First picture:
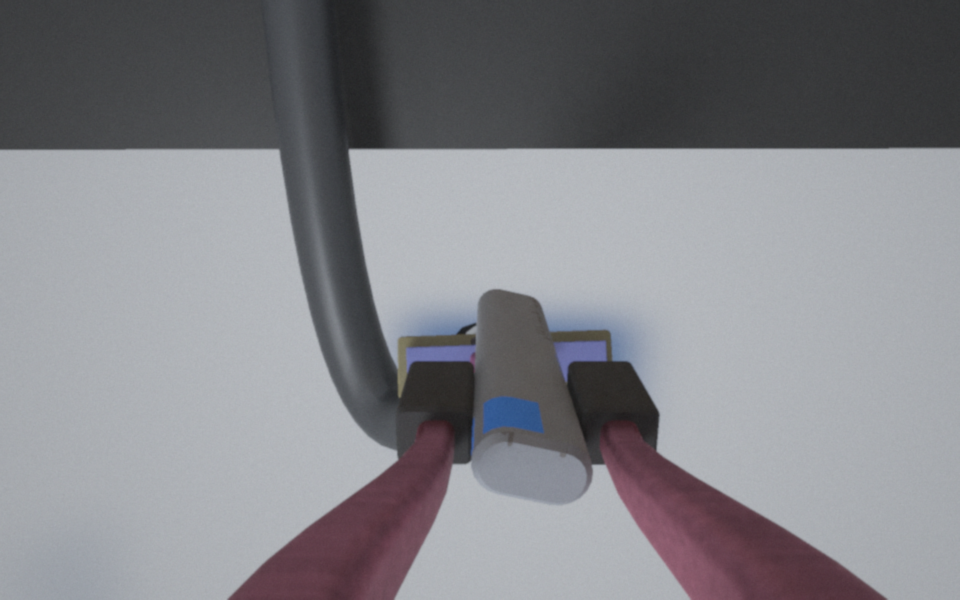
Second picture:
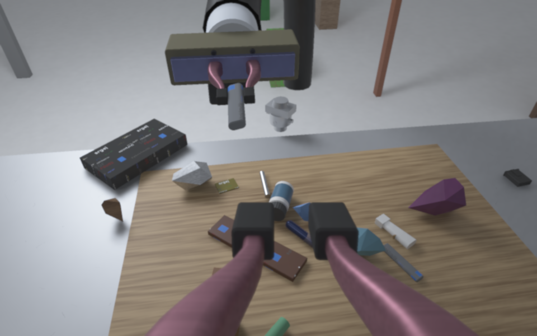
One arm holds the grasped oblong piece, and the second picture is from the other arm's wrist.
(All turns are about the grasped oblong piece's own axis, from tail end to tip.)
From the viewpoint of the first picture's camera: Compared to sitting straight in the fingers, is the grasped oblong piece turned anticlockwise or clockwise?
clockwise

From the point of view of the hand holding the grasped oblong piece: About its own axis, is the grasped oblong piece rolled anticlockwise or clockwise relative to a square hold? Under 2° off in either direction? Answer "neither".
clockwise
